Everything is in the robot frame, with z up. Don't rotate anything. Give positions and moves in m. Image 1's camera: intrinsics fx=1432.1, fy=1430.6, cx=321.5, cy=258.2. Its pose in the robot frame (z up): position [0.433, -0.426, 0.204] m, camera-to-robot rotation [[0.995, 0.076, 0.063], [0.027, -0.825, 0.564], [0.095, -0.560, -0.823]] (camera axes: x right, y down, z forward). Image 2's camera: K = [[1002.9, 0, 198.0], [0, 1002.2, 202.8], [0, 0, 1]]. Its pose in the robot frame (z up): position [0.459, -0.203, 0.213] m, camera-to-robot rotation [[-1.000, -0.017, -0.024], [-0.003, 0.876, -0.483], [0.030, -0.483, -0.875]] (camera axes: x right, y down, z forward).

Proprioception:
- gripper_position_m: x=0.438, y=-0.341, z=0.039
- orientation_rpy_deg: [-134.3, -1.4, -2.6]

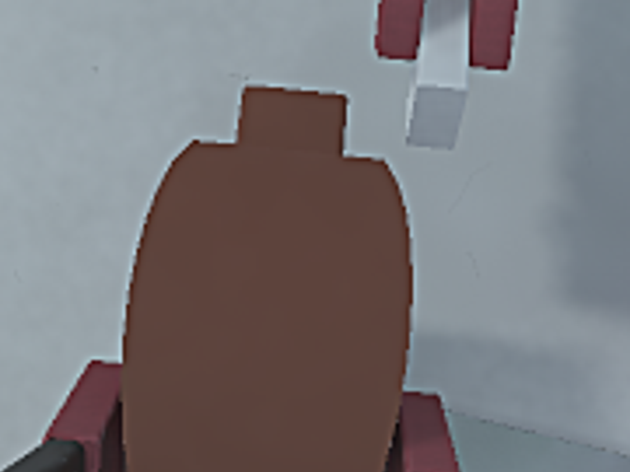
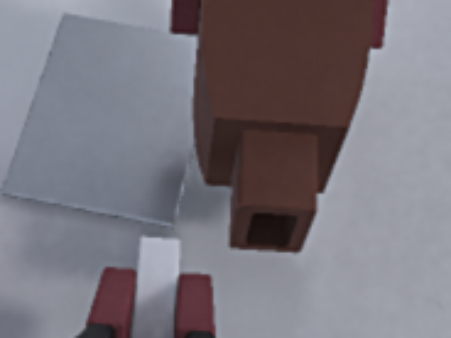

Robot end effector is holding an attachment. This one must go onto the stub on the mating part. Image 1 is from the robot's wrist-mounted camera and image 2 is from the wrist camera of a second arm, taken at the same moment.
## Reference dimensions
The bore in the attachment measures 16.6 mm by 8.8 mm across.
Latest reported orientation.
[-134.3, -1.4, -2.6]
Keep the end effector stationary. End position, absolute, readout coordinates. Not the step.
x=0.438, y=-0.341, z=0.039
